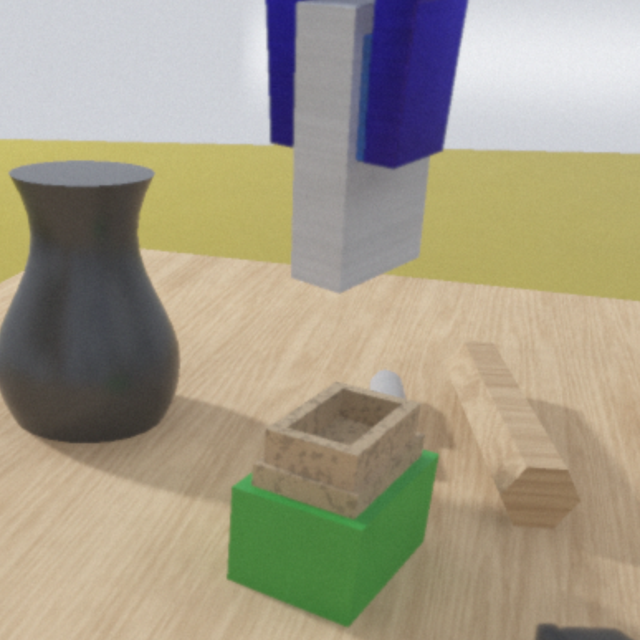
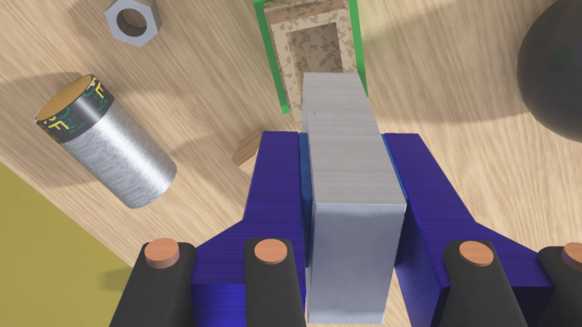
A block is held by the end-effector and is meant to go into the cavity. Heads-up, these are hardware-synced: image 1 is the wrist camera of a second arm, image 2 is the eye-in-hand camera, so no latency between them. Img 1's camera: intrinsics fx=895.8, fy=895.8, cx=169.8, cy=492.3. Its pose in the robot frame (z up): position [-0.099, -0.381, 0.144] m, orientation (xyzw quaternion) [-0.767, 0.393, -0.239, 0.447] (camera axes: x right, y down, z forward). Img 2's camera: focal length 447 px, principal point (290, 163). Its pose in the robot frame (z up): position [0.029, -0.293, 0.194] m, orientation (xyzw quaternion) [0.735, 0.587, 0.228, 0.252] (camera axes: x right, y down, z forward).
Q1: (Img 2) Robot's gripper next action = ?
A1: Tilt the block's tail end 7° away from the camera, pivoting on its tip. Twist it 13° counterclockwise, as seen from its tail end. Move the block 5.0 mm away from the camera. Then push it straight in.

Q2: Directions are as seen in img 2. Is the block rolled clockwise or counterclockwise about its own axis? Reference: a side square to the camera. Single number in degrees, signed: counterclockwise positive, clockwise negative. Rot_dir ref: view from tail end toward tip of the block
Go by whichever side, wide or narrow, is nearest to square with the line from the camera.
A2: -12

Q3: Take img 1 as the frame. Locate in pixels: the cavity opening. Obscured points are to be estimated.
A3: (346, 415)

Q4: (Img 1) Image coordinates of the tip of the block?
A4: (355, 267)

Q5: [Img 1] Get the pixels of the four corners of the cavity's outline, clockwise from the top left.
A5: (286, 427), (342, 388), (402, 403), (350, 446)

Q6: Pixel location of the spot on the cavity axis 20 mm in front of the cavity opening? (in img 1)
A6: (354, 344)

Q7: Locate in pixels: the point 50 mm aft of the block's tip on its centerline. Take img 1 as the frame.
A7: (371, 38)

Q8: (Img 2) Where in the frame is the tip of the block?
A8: (327, 121)

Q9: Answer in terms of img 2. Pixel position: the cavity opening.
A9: (318, 70)

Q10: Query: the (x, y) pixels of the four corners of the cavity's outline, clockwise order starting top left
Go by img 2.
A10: (284, 33), (335, 21), (348, 102), (302, 112)

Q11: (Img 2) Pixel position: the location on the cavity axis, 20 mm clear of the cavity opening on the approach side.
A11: (323, 98)

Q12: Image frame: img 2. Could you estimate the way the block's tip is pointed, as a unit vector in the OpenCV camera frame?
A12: [-0.01, -0.54, 0.84]

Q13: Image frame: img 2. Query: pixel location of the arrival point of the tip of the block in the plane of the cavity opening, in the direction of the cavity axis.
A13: (315, 57)

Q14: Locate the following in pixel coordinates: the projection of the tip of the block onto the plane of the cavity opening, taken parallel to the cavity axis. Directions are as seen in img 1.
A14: (338, 421)

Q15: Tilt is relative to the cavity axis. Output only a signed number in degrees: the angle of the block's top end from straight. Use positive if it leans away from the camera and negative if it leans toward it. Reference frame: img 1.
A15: -7

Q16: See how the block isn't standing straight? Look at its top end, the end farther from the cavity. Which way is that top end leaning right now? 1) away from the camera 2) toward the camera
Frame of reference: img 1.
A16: 2
